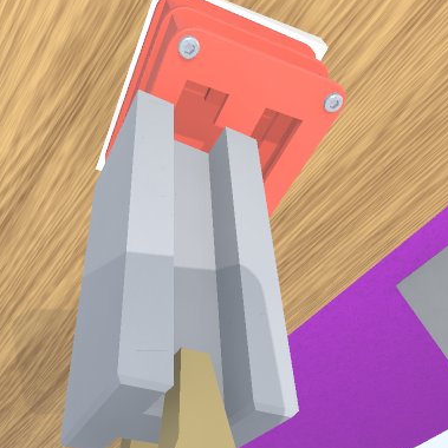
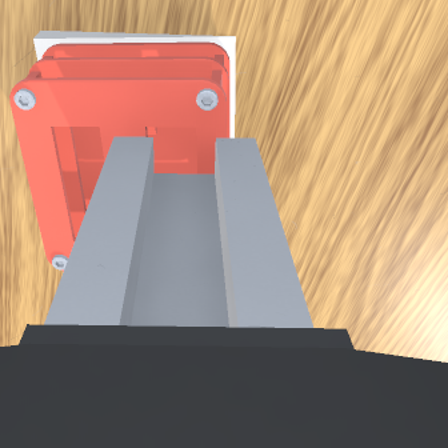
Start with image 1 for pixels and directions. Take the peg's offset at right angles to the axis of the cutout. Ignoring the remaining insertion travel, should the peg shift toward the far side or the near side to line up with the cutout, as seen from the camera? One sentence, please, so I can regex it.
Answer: It should shift toward the far side.
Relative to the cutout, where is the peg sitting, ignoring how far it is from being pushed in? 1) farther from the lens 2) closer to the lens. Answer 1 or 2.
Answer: 2
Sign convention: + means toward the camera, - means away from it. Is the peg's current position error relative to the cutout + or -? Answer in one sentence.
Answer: The error is +.
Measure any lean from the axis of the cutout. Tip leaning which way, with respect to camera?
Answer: Toward the camera.
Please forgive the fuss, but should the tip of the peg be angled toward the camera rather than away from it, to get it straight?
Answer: No
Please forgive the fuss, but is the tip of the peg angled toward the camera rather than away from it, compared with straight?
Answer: Yes
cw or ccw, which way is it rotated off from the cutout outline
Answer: cw
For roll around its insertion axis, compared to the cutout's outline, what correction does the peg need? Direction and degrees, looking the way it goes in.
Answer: Counterclockwise 2°
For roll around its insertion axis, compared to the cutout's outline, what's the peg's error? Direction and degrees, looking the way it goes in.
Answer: Clockwise 2°
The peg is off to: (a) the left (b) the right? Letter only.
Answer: a
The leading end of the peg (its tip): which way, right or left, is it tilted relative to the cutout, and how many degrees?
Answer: Right, 9°
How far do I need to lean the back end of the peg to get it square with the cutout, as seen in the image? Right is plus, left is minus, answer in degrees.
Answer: 9°
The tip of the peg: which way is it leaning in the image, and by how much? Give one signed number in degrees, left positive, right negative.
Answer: -9°
